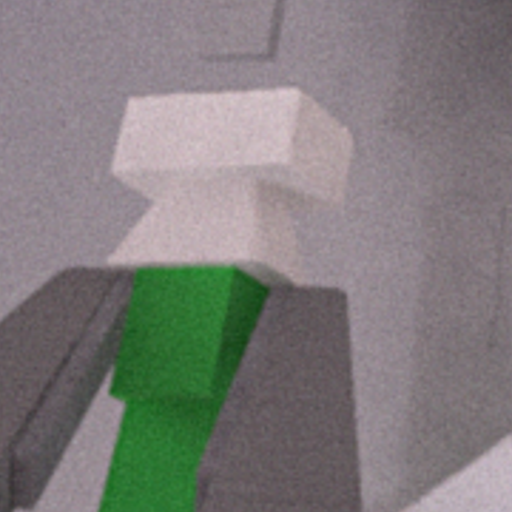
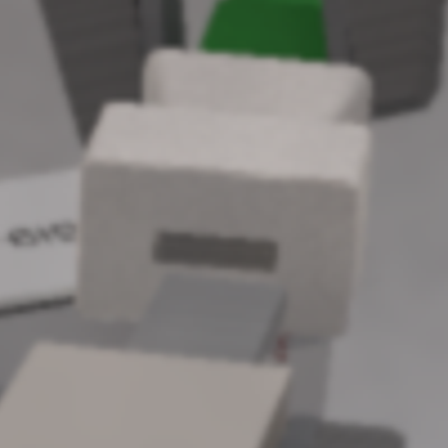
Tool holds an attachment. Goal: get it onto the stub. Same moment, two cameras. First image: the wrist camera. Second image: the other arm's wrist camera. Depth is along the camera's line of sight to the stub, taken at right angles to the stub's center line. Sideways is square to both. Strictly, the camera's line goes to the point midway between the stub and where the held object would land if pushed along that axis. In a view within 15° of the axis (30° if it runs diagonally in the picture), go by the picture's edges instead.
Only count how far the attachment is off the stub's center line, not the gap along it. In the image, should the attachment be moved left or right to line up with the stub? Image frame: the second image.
Right
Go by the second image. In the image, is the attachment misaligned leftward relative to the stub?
Yes
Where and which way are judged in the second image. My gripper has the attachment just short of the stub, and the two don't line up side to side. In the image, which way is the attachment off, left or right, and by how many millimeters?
Left, 2 mm
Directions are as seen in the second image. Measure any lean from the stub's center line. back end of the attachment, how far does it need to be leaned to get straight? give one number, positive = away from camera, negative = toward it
+6°
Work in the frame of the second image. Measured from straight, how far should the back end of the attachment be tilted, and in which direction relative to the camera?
6°, away from the camera
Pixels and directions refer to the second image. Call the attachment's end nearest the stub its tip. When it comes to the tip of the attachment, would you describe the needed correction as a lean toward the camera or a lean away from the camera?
Toward
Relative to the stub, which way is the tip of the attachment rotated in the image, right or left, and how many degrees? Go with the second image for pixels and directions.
Right, 5 degrees
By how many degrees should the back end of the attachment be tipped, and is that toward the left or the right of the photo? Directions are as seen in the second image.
5°, toward the right.
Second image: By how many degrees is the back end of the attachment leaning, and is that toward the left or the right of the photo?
5°, toward the left.
